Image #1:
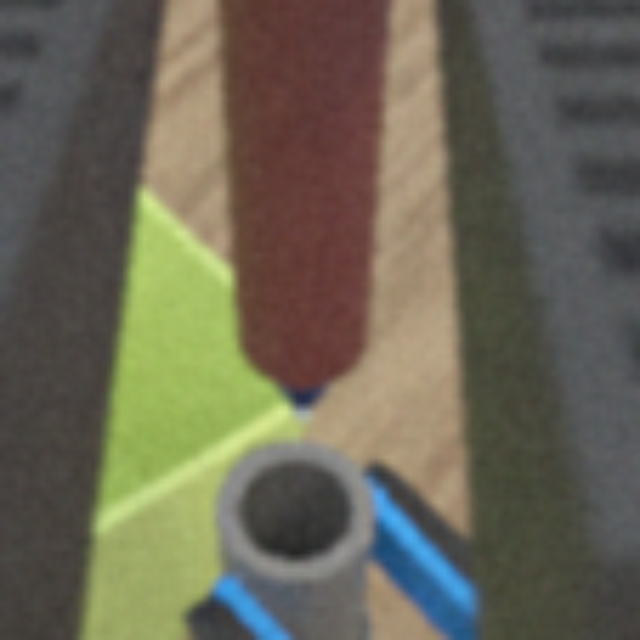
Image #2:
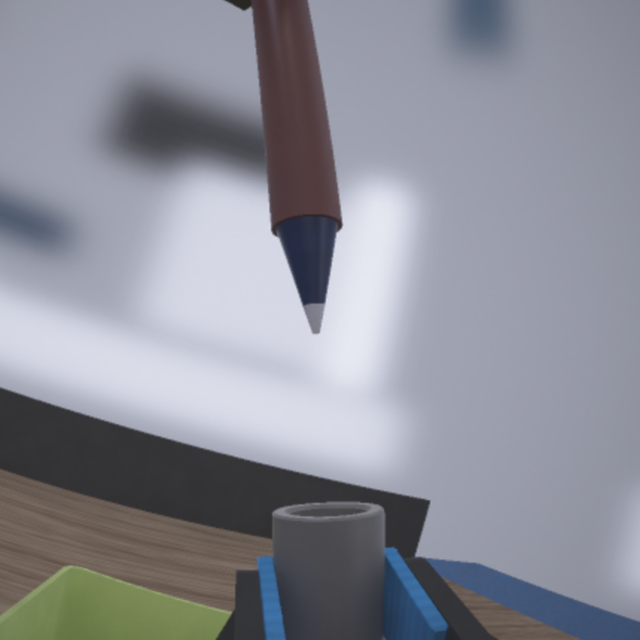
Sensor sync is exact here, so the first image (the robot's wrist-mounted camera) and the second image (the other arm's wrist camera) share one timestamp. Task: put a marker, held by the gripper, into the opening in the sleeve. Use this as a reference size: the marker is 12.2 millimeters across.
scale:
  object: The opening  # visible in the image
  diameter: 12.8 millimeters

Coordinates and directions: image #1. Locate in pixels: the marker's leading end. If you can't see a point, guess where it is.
[302, 414]
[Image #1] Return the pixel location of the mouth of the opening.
[295, 508]
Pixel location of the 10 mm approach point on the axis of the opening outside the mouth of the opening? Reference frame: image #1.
[296, 471]
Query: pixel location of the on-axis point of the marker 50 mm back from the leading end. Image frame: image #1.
[303, 132]
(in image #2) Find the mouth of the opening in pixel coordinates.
[328, 509]
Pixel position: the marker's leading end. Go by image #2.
[316, 333]
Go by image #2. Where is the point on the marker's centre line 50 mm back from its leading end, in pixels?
[290, 78]
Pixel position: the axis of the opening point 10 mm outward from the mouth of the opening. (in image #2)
[326, 448]
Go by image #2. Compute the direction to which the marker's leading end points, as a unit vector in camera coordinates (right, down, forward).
[0.05, 0.98, -0.19]
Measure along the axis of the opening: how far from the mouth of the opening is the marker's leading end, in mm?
28.3 mm
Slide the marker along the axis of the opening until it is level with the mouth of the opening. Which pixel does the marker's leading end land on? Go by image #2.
[322, 511]
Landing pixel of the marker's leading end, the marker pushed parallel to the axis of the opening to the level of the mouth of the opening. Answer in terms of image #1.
[299, 525]
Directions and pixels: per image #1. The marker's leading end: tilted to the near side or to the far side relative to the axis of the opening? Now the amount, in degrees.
far side, 1°
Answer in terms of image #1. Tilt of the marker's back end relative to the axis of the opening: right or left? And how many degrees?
left, 1°
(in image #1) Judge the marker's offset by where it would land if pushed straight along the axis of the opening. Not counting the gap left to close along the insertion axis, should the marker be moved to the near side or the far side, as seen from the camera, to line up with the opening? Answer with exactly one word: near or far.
far
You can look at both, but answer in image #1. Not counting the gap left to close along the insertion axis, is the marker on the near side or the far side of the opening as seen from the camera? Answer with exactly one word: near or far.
near
